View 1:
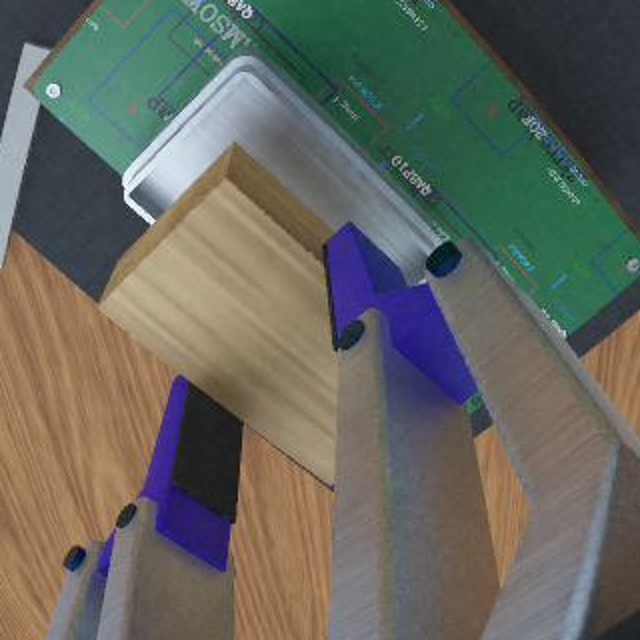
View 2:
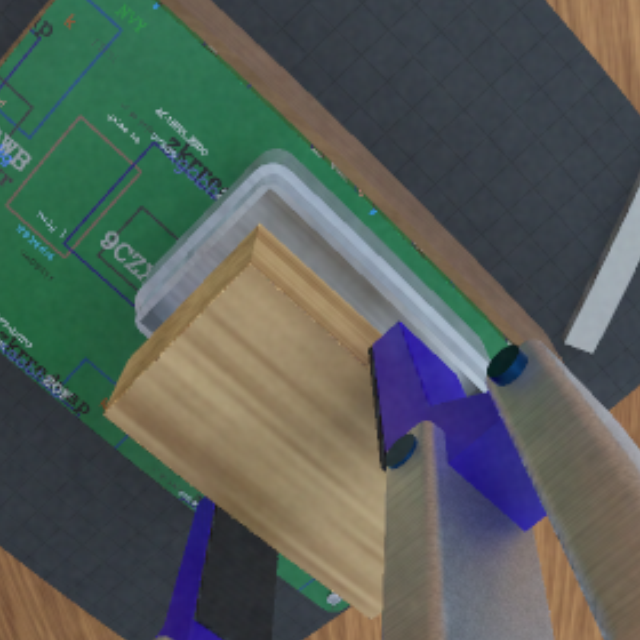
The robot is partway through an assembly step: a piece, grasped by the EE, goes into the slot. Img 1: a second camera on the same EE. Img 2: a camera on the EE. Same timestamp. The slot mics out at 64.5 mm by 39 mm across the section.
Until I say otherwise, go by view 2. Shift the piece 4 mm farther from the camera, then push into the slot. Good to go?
Yes. It's already straight, so go ahead.
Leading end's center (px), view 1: (284, 297)
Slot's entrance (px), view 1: (286, 231)
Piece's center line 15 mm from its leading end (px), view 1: (284, 336)
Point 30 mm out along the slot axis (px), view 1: (286, 293)
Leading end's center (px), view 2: (318, 403)
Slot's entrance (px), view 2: (318, 361)
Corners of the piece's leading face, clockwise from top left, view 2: (259, 222), (499, 443), (366, 551), (128, 359)
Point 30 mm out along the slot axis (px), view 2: (317, 435)
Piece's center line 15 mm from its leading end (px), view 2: (318, 447)
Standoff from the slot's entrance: 25 mm
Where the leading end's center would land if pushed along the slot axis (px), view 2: (319, 345)
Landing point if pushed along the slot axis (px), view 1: (285, 245)
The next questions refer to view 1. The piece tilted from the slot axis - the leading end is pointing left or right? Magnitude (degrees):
0.1° right
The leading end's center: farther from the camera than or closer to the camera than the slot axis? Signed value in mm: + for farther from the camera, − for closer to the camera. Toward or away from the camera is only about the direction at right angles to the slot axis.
4
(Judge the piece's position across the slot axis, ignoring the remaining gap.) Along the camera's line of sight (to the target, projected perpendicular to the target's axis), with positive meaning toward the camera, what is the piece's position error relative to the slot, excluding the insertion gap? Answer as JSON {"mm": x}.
{"mm": -4}
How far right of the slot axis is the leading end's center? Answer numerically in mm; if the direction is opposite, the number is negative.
0
